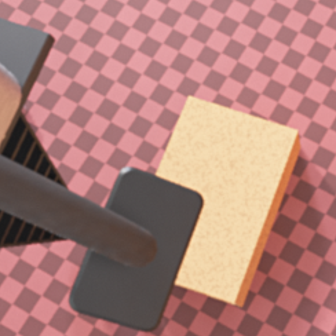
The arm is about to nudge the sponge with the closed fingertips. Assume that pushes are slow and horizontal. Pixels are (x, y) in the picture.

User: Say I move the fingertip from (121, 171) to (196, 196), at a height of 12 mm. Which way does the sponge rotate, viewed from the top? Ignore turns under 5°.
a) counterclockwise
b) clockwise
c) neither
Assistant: c
